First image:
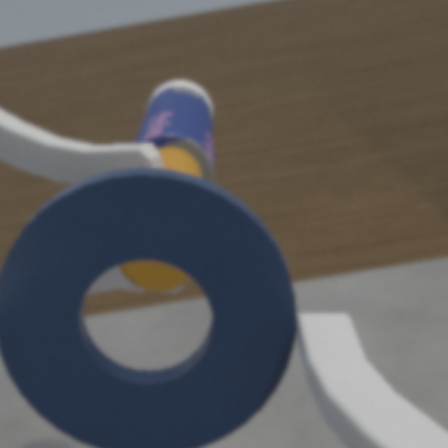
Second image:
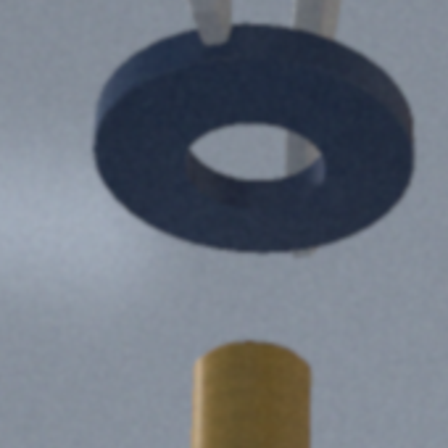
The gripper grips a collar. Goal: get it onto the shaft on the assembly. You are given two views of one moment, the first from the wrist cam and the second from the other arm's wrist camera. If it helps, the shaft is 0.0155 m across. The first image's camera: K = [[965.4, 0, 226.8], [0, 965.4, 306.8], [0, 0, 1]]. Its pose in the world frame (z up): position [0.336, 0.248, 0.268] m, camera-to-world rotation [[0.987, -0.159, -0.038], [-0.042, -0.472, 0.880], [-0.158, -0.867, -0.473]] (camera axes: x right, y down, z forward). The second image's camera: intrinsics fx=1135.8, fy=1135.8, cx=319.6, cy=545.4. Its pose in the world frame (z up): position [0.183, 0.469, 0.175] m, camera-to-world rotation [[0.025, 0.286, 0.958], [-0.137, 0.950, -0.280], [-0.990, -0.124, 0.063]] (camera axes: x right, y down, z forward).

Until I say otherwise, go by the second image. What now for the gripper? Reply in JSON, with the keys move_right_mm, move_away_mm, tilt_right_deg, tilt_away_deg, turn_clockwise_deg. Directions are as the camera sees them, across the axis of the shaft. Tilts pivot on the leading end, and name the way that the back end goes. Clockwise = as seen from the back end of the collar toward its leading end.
{"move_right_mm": 0.2, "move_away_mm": 0.1, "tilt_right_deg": 0, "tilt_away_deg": 0, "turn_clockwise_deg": 0}
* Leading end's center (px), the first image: (147, 311)
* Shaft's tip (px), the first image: (157, 254)
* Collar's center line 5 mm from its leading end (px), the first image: (146, 323)
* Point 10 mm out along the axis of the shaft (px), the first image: (155, 272)
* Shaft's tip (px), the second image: (253, 362)
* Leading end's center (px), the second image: (255, 169)
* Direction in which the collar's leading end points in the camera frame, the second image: [0.00, 0.96, -0.29]
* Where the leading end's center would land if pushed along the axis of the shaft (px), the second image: (251, 362)
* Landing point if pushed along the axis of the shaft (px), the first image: (157, 253)
